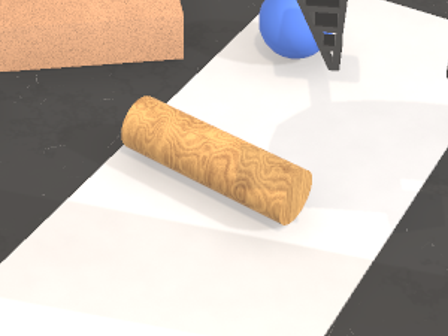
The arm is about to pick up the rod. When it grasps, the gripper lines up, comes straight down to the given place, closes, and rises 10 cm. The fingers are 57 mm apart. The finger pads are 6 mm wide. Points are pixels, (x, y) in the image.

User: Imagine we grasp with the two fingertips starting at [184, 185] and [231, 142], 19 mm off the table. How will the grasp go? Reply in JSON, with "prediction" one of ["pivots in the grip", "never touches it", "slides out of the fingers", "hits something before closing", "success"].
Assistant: {"prediction": "success"}
